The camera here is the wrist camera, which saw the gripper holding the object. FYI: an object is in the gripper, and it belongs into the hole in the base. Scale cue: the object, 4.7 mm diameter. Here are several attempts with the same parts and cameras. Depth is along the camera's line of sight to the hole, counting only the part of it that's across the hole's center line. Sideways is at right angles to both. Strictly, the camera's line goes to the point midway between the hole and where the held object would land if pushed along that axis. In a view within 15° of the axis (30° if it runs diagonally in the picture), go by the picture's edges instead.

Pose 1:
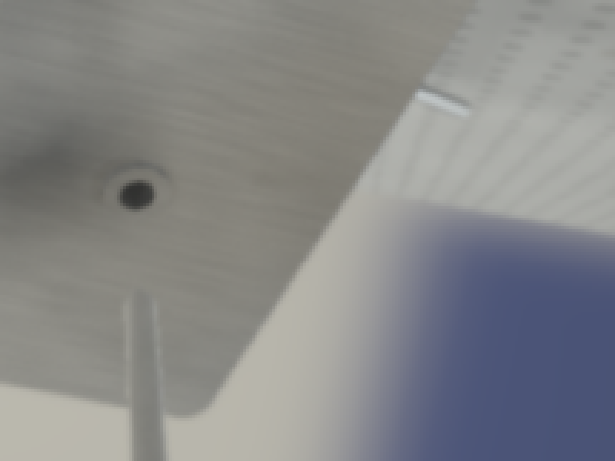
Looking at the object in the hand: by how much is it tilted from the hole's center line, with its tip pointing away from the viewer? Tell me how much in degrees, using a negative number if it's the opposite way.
3
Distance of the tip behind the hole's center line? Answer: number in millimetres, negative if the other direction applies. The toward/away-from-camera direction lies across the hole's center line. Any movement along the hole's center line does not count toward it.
-5

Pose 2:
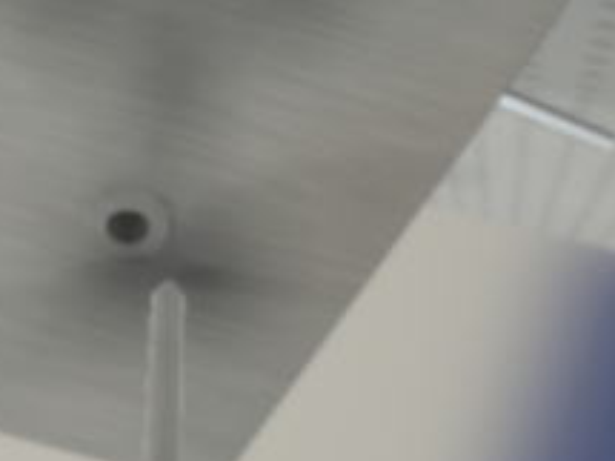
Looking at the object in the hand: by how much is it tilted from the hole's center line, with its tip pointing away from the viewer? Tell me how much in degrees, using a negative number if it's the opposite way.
0
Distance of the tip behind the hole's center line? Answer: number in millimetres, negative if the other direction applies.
10

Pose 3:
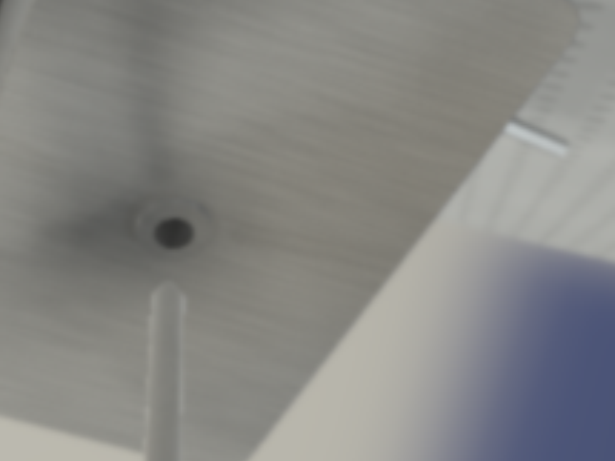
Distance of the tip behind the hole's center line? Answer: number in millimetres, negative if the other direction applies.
-1

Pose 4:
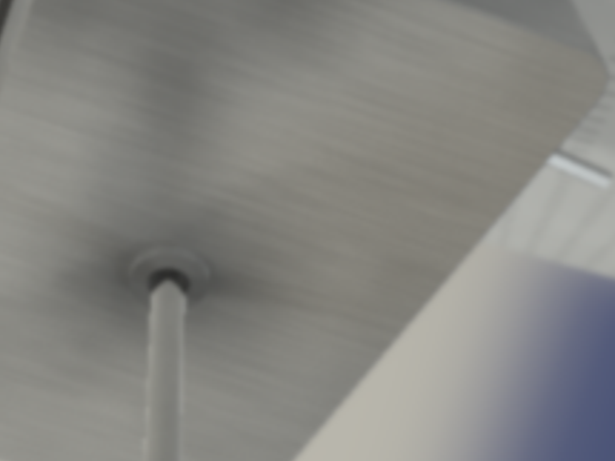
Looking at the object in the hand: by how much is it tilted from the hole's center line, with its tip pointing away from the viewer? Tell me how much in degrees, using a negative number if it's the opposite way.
0
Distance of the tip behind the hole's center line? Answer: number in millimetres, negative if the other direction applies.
0

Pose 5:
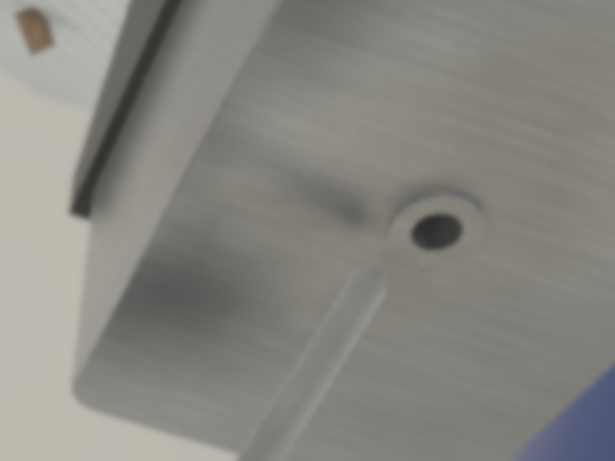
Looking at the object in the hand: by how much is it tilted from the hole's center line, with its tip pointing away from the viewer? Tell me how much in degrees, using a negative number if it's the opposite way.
-4
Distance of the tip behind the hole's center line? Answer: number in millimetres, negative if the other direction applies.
1

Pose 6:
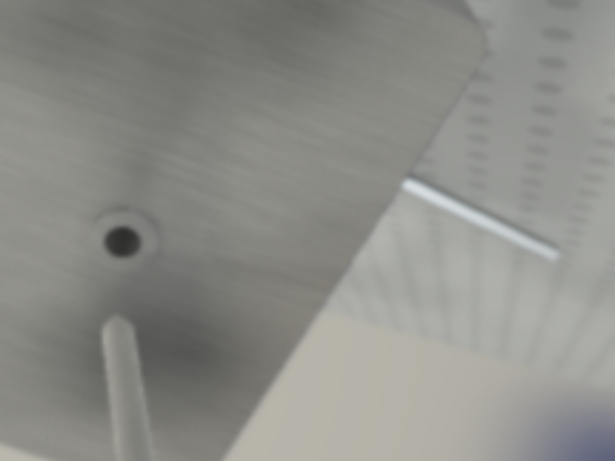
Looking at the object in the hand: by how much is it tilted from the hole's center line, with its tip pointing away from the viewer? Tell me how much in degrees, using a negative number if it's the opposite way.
1
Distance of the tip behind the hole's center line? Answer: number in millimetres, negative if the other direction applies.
2

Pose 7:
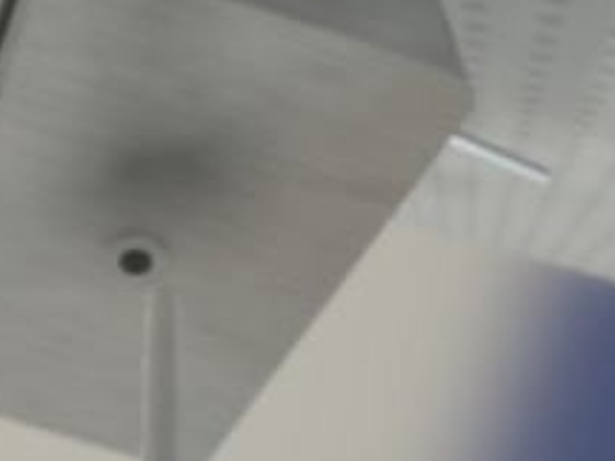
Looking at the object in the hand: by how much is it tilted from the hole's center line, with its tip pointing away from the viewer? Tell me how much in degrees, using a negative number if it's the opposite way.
0
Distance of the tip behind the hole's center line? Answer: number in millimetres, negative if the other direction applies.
-21
